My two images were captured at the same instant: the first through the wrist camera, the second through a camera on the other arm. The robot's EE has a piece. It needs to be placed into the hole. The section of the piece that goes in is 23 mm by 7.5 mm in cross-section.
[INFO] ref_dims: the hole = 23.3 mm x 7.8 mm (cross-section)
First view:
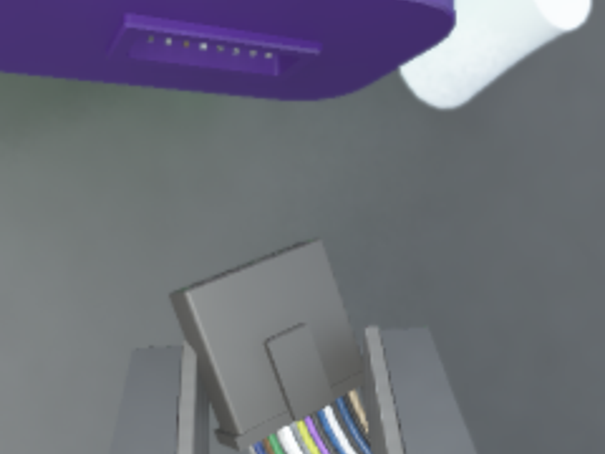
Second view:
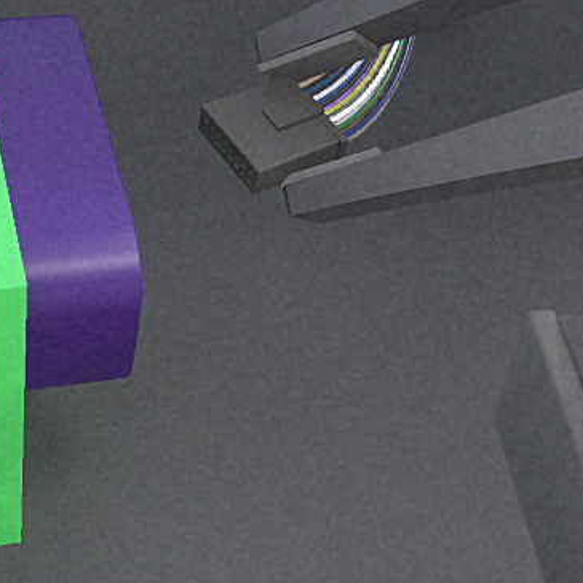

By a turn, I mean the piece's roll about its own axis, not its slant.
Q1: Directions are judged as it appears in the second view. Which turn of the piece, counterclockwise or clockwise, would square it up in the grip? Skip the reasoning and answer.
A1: clockwise
